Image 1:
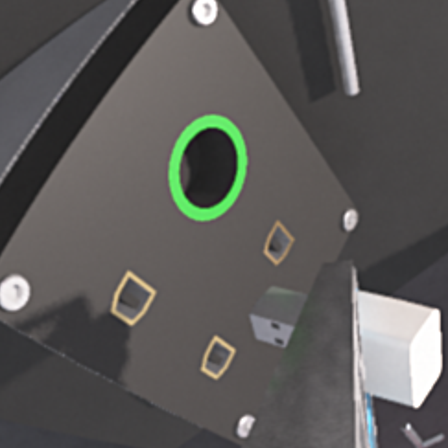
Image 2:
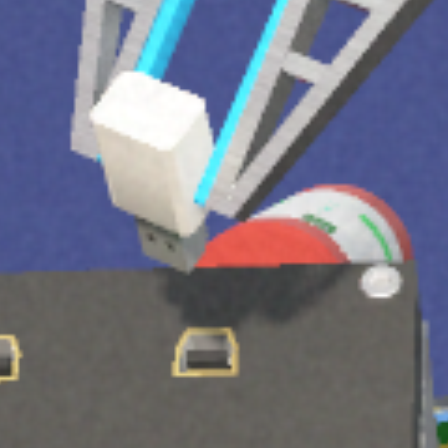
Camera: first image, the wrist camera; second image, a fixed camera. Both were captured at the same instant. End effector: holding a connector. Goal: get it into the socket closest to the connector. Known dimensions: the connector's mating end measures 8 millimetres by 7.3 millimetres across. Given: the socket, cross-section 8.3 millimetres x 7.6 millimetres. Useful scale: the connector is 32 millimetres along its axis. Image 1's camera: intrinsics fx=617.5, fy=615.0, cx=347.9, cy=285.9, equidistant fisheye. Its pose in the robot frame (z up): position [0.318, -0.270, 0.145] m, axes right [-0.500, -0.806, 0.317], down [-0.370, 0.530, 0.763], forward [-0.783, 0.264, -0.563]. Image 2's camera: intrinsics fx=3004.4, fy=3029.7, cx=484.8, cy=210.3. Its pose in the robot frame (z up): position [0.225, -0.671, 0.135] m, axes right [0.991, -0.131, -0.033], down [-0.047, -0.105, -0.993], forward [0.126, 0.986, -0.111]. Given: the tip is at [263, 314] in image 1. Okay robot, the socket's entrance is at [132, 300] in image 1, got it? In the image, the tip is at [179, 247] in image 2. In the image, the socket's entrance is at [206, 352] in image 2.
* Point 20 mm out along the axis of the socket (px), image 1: [194, 326]
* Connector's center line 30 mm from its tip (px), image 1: [414, 355]
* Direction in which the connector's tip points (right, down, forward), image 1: [-0.86, -0.20, 0.47]
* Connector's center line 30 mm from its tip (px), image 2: [149, 119]
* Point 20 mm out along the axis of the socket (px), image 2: [191, 271]
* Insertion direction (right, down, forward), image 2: [0.04, 0.65, 0.76]
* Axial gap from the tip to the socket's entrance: 33.9 mm
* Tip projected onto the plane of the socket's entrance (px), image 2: [206, 386]
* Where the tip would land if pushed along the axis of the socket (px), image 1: [146, 272]
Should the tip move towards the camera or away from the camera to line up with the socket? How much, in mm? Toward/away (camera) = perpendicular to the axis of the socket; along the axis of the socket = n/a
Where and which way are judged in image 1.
Towards, 1.0 mm
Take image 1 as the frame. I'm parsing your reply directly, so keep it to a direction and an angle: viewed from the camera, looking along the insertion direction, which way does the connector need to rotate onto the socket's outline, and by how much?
counterclockwise 29°
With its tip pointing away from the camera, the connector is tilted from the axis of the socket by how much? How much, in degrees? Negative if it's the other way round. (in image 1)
-1
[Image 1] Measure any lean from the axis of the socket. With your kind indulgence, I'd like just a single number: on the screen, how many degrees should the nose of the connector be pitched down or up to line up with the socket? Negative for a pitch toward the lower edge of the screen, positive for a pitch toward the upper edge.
+3°
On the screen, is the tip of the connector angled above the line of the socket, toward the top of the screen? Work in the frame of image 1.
No
